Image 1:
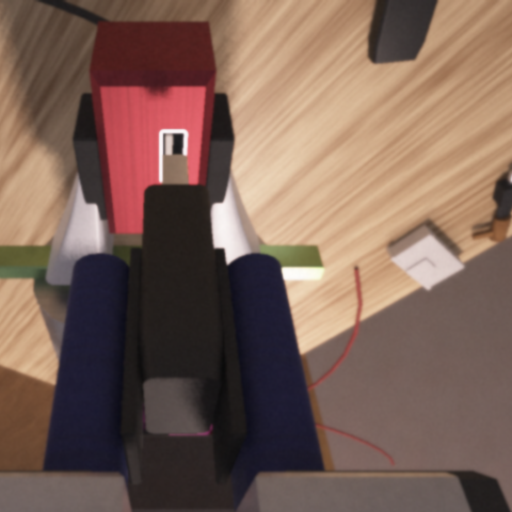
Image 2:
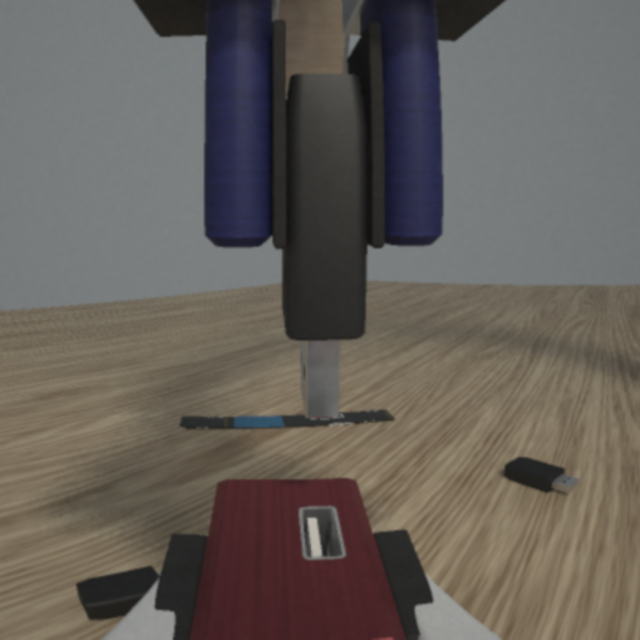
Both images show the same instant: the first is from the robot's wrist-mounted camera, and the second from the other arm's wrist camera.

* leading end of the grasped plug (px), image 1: x=173, y=182
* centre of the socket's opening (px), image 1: x=172, y=157
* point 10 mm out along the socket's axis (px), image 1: x=173, y=186
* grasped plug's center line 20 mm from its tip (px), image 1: x=175, y=263
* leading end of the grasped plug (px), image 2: x=318, y=401
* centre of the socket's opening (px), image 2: x=320, y=531
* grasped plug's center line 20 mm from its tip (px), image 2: x=320, y=266
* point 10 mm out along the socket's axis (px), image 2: x=323, y=475
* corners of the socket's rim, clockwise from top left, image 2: x=301, y=509, x=332, y=508, x=342, y=556, x=306, y=557
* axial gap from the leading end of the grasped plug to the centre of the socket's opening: 18 mm
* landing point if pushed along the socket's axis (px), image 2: x=314, y=504
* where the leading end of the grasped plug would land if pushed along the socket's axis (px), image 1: x=171, y=126

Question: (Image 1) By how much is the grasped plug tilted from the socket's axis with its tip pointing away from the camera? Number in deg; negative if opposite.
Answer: 0

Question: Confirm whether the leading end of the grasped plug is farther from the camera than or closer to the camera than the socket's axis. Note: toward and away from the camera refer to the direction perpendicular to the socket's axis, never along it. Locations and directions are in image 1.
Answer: closer

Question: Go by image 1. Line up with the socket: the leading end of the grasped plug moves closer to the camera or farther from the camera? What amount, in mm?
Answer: 7 mm farther

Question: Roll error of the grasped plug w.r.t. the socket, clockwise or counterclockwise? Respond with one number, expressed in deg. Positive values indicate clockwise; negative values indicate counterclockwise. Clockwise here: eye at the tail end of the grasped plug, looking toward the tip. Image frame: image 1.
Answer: 0

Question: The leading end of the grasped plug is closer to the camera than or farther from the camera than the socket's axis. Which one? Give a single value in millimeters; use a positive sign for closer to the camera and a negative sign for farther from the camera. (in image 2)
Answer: -7

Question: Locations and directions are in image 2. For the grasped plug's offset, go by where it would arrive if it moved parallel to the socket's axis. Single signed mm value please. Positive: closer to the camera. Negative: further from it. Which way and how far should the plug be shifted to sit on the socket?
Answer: 7
